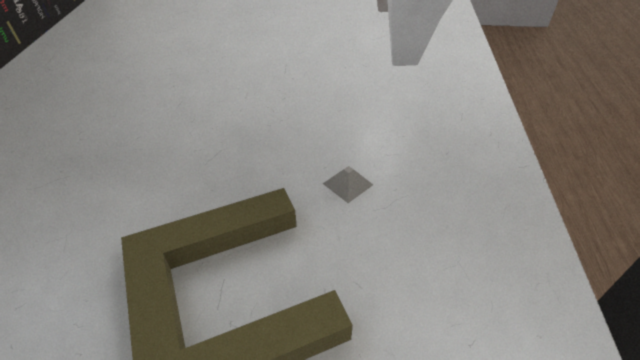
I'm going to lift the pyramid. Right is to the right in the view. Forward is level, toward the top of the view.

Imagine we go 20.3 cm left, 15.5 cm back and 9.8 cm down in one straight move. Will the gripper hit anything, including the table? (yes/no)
no
